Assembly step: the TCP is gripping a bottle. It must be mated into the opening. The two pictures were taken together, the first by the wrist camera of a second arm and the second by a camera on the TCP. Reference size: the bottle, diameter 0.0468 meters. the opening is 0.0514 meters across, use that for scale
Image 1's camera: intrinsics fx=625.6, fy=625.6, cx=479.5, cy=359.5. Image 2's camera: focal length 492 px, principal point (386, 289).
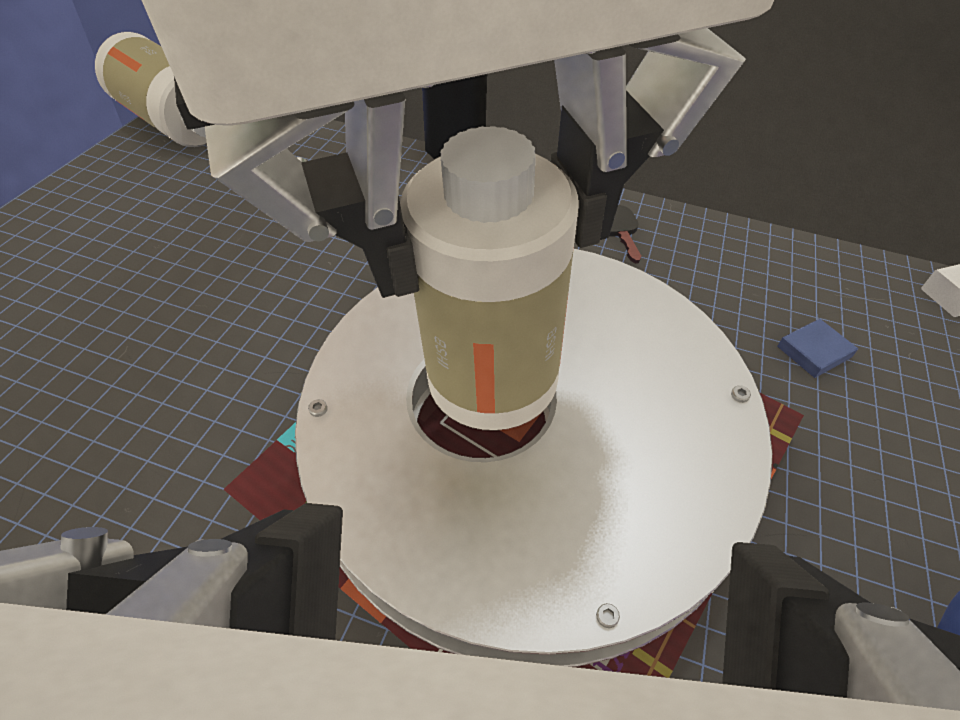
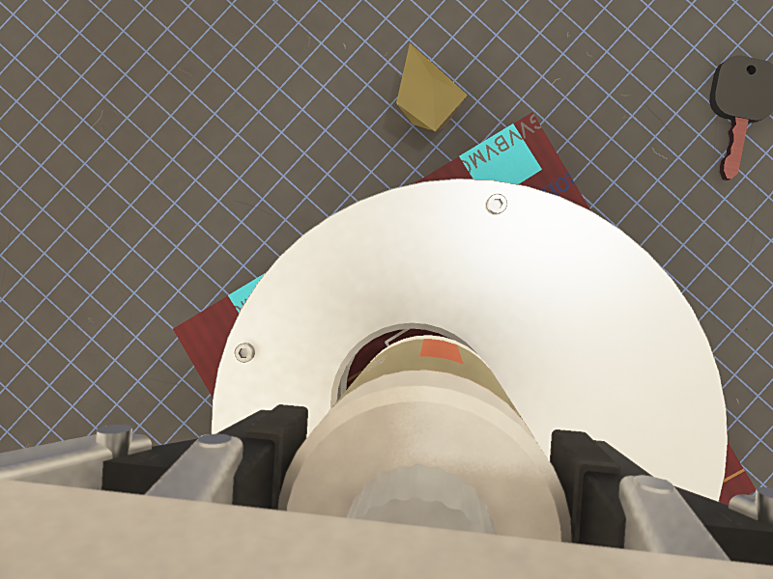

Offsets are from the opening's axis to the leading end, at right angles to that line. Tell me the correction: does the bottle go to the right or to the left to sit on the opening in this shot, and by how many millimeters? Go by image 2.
To the left, 5.1 millimeters

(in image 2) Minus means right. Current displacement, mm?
-5.1 mm

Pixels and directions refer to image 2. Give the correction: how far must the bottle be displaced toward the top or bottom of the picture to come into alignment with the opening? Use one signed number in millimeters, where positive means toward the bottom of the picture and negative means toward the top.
+1.2 mm

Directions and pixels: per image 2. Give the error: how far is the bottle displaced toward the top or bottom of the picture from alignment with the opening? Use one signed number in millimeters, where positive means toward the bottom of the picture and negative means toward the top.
-1.2 mm
